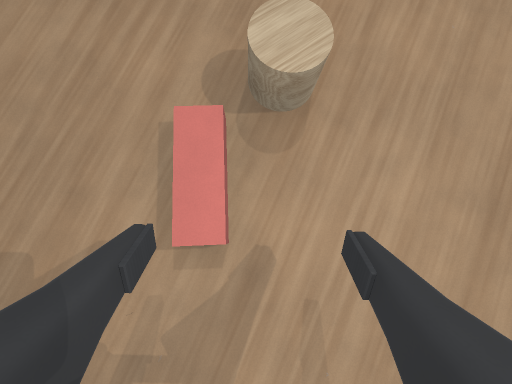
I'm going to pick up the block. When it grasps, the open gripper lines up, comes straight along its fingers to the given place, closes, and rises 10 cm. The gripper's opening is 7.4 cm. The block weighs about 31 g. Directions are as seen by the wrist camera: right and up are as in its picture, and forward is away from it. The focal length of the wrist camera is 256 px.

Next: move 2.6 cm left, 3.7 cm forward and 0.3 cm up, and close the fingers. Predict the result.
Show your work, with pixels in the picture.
Open fingertips: (133, 217) and (272, 222)
Their height above the table: 0.8 cm
Way in: clear.
The fingers overlap it by 1.6 cm from their tips.
Width at the pads: 2.7 cm
Once gripped, the pads press on it head-on.
Weight: about 31 g
Center of mass: (201, 176)
The pads can hold that.
Answer: It's held firmly, and lifts cleanly.

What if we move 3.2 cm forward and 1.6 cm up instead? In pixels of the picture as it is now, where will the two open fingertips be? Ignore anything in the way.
(179, 193) and (322, 198)

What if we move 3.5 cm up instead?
(155, 147) and (343, 154)

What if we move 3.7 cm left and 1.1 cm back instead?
(34, 241) and (247, 247)
